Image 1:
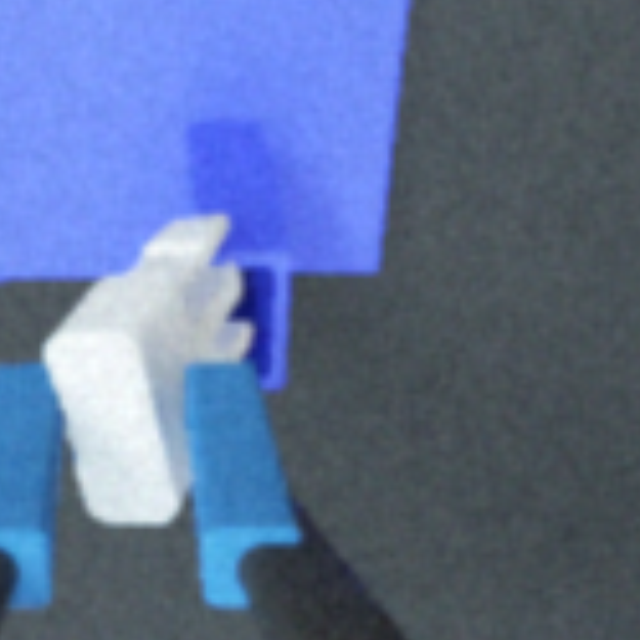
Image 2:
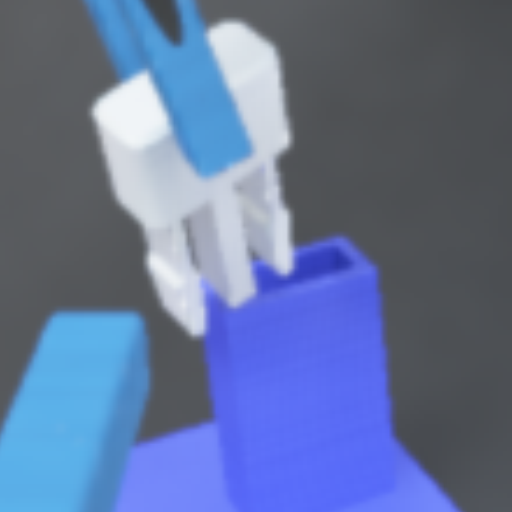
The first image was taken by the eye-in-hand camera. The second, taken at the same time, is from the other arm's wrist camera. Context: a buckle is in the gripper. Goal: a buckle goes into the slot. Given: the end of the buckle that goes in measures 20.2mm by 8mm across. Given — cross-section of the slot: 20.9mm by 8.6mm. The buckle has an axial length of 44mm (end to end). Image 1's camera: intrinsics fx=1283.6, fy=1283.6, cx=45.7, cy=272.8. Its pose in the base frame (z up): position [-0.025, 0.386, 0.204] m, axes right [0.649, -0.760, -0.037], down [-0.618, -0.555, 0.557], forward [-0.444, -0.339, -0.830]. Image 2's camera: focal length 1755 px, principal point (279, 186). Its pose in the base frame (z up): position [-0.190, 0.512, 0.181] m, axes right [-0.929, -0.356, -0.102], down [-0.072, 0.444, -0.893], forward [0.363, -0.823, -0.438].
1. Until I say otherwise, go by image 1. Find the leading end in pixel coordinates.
(212, 278)

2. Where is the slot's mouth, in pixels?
(244, 326)

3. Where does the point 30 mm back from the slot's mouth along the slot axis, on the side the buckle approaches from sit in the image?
(265, 465)

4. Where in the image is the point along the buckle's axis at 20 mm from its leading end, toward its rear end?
(170, 341)

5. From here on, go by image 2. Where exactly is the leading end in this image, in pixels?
(228, 287)

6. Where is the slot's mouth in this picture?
(285, 272)

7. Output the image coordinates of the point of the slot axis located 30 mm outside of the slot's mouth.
(264, 93)

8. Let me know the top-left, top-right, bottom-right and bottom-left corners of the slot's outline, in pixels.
(212, 279), (335, 243), (358, 266), (232, 303)

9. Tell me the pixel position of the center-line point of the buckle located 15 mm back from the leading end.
(214, 220)

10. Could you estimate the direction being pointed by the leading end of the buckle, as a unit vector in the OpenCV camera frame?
[0.11, 0.67, 0.74]

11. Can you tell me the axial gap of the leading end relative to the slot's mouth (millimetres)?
3.3

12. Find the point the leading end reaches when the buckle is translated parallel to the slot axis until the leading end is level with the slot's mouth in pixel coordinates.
(231, 306)

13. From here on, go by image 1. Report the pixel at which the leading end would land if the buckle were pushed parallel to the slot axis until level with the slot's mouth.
(210, 265)

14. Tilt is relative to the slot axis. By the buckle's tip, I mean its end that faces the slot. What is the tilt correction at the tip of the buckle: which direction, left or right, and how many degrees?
Left, 18°

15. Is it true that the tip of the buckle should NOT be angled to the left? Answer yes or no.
no

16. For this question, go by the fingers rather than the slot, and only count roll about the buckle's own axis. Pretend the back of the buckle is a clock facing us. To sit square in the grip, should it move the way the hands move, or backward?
It should move the way the hands move, 13°.

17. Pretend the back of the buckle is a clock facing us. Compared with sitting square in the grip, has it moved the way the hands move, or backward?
It has moved backward, 13°.

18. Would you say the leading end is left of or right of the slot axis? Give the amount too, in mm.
3.5 mm left

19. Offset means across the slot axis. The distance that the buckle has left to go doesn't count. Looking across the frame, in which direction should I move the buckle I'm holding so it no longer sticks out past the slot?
To the right.

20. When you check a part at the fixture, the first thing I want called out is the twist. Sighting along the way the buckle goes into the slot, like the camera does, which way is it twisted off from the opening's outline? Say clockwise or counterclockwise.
counterclockwise

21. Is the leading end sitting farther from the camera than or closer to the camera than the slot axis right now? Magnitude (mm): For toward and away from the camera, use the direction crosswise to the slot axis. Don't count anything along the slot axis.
11.6 mm closer

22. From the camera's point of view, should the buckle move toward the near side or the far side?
Toward the far side.

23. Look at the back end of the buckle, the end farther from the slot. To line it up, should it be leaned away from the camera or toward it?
Away

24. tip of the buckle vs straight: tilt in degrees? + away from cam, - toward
+12°

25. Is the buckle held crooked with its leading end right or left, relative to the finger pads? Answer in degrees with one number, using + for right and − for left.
20
